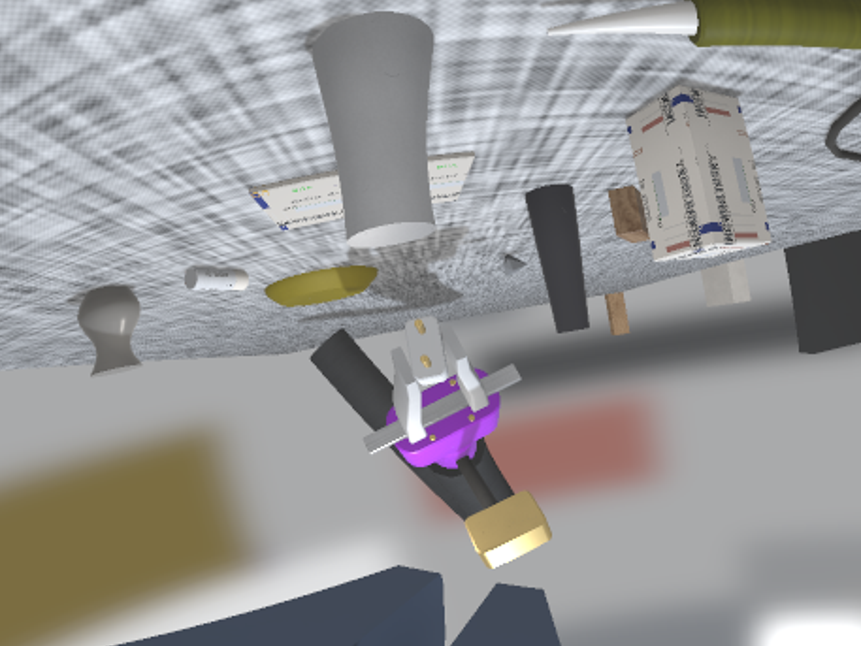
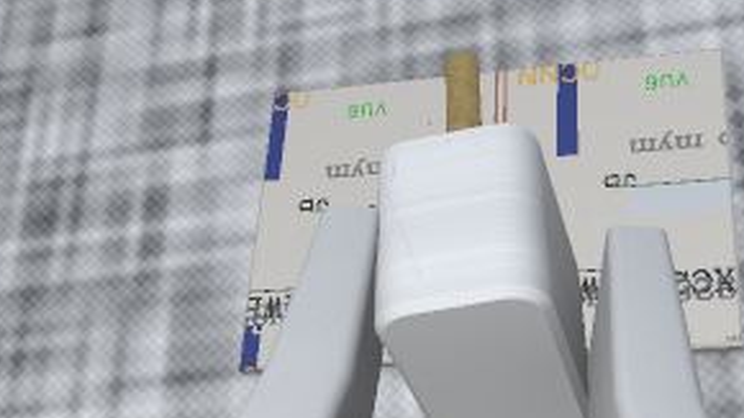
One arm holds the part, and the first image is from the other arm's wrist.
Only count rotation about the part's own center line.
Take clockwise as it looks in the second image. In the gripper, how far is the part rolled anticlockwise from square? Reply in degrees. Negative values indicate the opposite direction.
16

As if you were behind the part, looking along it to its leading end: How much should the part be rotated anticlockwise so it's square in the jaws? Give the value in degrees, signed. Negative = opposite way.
-16

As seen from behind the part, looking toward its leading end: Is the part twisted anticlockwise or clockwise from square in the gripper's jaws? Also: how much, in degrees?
16° anticlockwise

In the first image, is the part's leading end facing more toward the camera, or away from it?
Toward
